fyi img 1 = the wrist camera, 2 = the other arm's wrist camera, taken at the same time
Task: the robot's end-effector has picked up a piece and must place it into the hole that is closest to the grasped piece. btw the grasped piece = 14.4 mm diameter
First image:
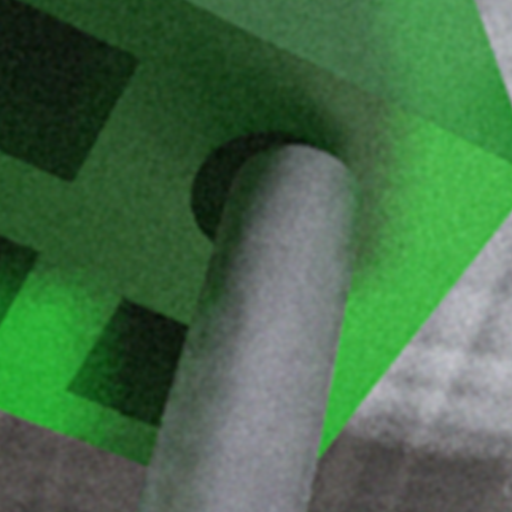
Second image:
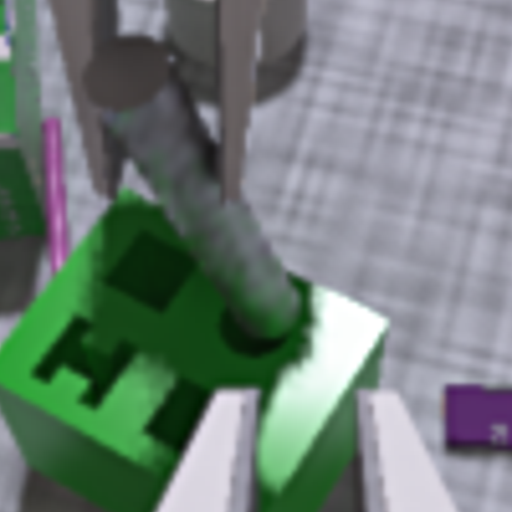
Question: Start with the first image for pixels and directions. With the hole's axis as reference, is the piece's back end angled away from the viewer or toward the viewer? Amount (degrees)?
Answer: away, 3 deg
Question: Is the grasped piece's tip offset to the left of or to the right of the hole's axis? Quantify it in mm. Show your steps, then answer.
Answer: Tip at (296, 203), hole at (264, 197)
Gap along the axis ≈ 4.4 mm
Pushed straight in, it lands at (293, 181)
Its miss has a component of 31.0 px to the right
Scale that way ≈ 9.28 px/mm
Offset = 31.0 / 9.28 = 3.3 mm
Final answer: right, 3.3 mm
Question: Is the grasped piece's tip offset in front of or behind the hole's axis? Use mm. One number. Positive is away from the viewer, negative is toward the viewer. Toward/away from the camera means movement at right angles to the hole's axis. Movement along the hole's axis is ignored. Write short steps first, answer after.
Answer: The first image: tip at (296, 203), hole at (264, 197)
The second image: tip at (268, 308), hole at (254, 325)
Let g be the gap along the axis, d the offset away from the first image's camera, and s the offset to the right in the first image
s ≈ 3.3 mm
In the first image it looks 1.0 mm out along the axis: 0.52 g + 0.85 d - 0.02 s = 1.0
In the second image it looks 3.4 mm out along the axis: 0.46 g - 0.89 d + 0.02 s = 3.4
Solving: g = 4.4 mm, d = -1.5 mm
Final answer: -1.5
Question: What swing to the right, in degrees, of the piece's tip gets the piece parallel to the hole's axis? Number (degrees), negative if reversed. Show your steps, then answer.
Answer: Tip at (296, 203)
30 mm back along its center line: (249, 395)
If it were straight, that would be at (319, 378)
The difference has a component of 70.8 px to the left
At about 10.91 px/mm, that's 70.8 / 10.91 = 6.5 mm
Its back end leans asin(6.5 / 30) = 13° that way, so its tip points to the right
Final answer: -13
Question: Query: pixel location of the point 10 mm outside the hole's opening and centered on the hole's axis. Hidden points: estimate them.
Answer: (269, 248)
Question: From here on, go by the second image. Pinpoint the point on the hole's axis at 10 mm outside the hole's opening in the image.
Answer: (253, 303)
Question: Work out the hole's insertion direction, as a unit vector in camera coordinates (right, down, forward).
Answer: [0.00, 0.47, 0.88]
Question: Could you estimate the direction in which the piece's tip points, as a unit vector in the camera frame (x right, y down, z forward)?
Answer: [0.21, 0.39, 0.90]
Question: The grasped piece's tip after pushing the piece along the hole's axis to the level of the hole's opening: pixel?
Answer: (269, 318)
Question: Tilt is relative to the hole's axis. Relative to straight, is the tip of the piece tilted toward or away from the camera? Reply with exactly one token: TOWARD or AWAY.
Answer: AWAY
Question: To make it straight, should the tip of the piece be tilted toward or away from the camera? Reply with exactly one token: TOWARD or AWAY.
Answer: TOWARD
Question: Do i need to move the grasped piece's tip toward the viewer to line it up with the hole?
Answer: yes
